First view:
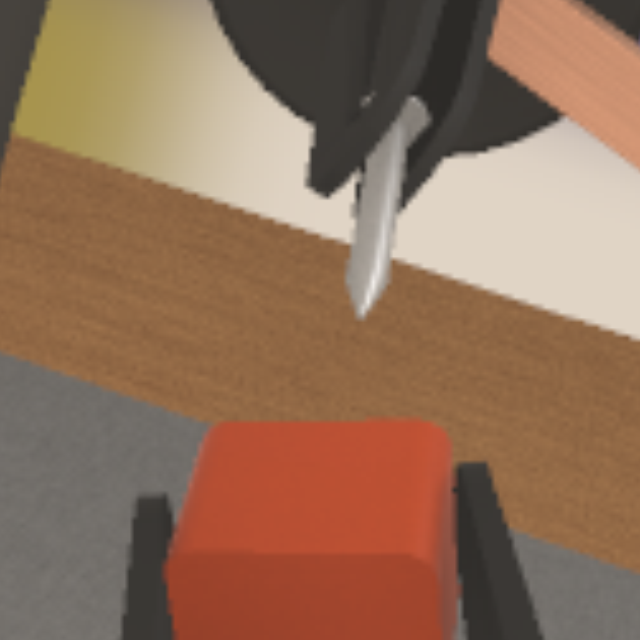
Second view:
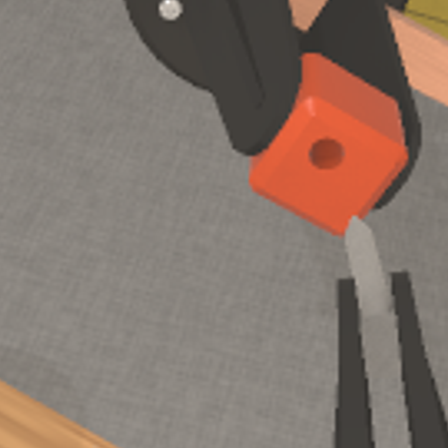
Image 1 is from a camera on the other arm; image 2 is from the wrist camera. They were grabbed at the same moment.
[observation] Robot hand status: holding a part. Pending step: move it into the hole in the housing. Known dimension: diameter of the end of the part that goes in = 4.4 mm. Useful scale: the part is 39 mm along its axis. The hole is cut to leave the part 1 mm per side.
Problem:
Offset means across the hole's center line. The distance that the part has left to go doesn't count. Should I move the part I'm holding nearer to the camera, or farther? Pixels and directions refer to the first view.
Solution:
I should move it farther.
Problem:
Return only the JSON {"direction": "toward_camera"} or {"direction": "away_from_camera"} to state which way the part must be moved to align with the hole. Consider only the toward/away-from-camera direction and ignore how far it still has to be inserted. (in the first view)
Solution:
{"direction": "away_from_camera"}
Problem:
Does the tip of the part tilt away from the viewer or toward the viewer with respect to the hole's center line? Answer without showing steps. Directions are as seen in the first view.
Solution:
away
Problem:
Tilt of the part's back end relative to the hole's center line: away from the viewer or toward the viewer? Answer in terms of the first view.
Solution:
toward
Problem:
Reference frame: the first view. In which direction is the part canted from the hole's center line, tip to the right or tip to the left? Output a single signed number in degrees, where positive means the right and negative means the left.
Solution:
1
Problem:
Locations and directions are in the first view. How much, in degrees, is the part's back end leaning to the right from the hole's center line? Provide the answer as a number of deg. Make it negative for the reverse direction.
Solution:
-1
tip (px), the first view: [360, 316]
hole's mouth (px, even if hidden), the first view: [361, 475]
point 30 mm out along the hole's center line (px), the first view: [388, 314]
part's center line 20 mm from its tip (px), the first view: [377, 212]
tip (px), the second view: [354, 217]
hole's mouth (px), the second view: [326, 154]
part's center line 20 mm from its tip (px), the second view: [368, 278]
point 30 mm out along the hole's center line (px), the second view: [333, 244]
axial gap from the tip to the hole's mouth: 24.2 mm
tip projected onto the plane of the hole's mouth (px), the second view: [346, 146]
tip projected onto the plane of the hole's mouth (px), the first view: [334, 447]
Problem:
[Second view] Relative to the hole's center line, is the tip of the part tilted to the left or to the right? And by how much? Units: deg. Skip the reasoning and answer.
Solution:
3 degrees left
